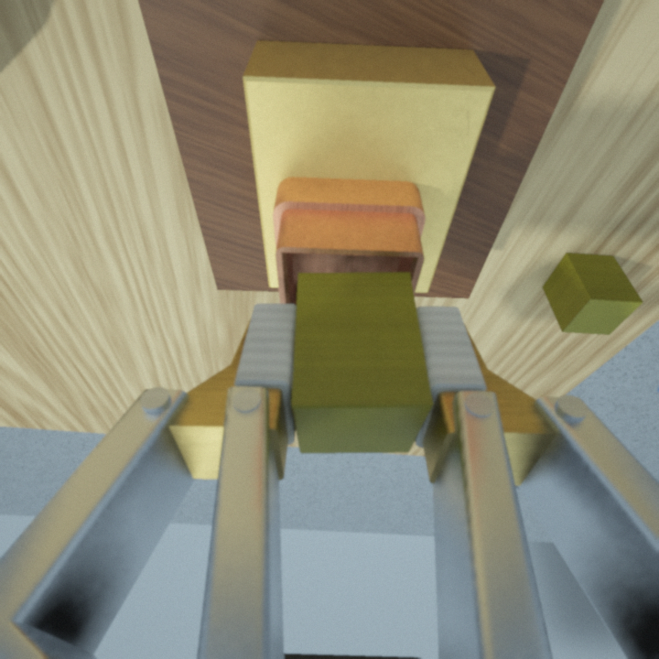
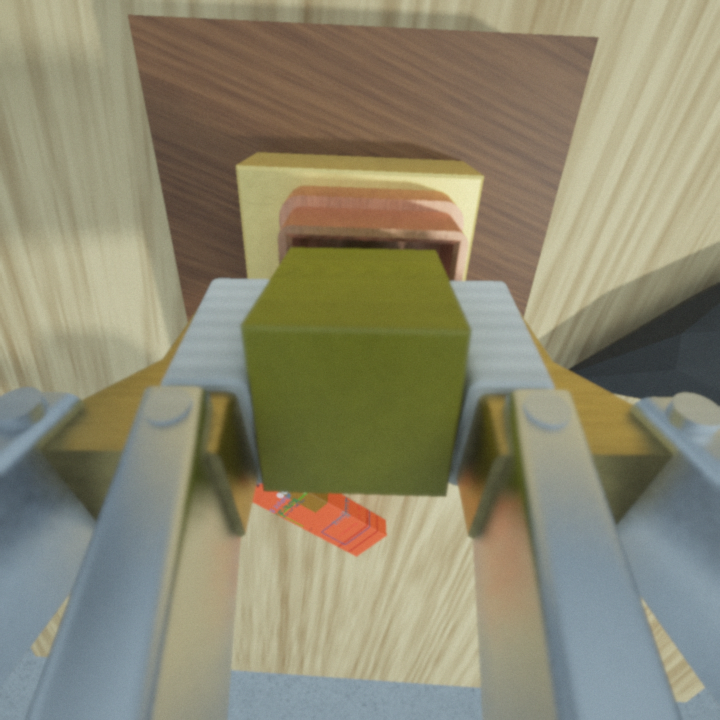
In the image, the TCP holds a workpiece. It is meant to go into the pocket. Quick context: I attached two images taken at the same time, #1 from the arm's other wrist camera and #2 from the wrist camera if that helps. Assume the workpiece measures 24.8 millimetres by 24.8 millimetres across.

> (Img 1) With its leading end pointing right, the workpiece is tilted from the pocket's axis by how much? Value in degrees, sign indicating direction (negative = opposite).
-1
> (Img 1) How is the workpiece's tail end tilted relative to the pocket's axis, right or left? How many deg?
1 degree right
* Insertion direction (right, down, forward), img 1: [0.02, -0.78, 0.62]
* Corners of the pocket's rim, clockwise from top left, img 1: [285, 255], [413, 260], [393, 337], [291, 333]
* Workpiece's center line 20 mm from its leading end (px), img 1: [355, 377]
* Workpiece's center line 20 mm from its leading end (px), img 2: [358, 369]
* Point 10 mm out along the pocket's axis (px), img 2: [370, 342]
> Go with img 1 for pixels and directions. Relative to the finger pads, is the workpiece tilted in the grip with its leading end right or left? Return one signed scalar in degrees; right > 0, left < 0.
-2
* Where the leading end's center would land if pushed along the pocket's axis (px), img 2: [361, 312]
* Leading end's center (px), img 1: [351, 306]
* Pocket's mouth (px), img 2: [369, 316]
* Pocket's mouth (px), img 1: [345, 301]
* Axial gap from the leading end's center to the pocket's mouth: 1.0 mm
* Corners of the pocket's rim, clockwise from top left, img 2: [291, 238], [455, 245], [433, 379], [297, 375]
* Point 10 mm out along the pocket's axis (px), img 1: [346, 332]
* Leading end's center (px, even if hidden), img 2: [361, 314]
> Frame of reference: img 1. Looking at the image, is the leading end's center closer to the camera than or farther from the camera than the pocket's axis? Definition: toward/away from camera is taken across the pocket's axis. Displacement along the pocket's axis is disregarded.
Farther
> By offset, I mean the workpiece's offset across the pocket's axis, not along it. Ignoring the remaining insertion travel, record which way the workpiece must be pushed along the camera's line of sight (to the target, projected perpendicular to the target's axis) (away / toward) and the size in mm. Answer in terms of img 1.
Toward, 0.9 mm
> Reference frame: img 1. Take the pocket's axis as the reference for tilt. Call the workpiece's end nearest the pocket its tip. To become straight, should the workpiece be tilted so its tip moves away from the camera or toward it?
It should be tilted so its tip moves away from the camera.
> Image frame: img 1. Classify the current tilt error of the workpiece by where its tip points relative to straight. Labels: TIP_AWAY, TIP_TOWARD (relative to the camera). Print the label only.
TIP_TOWARD
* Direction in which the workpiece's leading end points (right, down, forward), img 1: [-0.01, -0.81, 0.58]
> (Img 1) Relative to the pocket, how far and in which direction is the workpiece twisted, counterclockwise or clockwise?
It's twisted 2° counterclockwise.
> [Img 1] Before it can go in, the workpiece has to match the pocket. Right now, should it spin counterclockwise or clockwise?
clockwise
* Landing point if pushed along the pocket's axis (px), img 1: [351, 303]
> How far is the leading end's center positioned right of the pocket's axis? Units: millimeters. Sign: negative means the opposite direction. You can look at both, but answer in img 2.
-1.4
